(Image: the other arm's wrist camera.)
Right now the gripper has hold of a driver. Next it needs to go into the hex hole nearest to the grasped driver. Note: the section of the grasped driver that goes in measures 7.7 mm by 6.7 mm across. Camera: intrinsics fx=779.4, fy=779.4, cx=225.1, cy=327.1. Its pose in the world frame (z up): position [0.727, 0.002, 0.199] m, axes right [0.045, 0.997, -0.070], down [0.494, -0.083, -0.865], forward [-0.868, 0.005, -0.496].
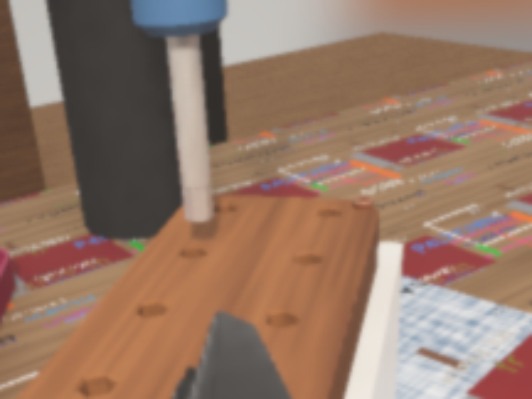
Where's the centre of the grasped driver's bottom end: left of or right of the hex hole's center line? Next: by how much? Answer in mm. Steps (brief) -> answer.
Tip at [199, 218], hex hole at [193, 251]
Gap along the axis ≈ 10.3 mm
Pushed straight in, it lands at [202, 253]
Its miss has a component of 9.1 px right
Scale that way ≈ 3.64 px/mm
Offset = 9.1 / 3.64 = 2.5 mm
=> Right, 2.5 mm
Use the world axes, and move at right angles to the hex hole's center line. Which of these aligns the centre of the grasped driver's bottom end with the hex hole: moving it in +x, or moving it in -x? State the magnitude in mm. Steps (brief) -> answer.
Move right ≈ -2.5 mm, along [-0.02, 1.00, 0.00]
Move away from the camera ≈ 1.7 mm, along [-1.00, -0.02, 0.00]
x: -2.5 × -0.02 + 1.7 × -1.0 = -1.6 mm
=> -x, 1.6 mm
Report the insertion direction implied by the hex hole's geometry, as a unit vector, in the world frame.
[0.00, 0.00, -1.00]
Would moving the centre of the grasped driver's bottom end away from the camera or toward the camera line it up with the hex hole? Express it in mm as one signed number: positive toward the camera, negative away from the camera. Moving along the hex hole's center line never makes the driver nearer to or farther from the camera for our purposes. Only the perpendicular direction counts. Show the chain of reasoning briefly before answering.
Tip at [199, 218], hex hole at [193, 251]
Gap along the axis ≈ 10.3 mm
Pushed straight in, it lands at [202, 253]
Its miss has a component of 2.5 px toward the camera
Scale that way ≈ 1.49 px/mm
Offset = 2.5 / 1.49 = 1.7 mm
=> -1.7
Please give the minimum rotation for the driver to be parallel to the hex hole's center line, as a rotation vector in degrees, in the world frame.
[0, 0, 0]
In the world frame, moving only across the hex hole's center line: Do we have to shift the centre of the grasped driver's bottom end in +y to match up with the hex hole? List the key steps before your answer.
Move right ≈ -2.5 mm, along [-0.02, 1.00, 0.00]
Move away from the camera ≈ 1.7 mm, along [-1.00, -0.02, 0.00]
y: -2.5 × 1.0 + 1.7 × -0.02 = -2.5 mm
=> No
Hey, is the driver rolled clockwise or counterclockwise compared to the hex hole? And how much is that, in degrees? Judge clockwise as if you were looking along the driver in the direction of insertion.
Hard to tell from this view: somewhere between 28 deg clockwise and 12 deg counterclockwise. I'd look again from closer, or from another side.
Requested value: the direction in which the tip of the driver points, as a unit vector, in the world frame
[0.00, 0.00, -1.00]
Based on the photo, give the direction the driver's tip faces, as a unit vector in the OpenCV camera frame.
[0.07, 0.87, 0.50]
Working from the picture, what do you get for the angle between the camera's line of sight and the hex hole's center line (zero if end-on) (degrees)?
66 deg
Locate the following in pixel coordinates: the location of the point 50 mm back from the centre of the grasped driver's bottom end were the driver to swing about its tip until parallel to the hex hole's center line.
[181, 20]
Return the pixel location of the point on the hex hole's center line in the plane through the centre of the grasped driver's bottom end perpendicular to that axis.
[190, 217]
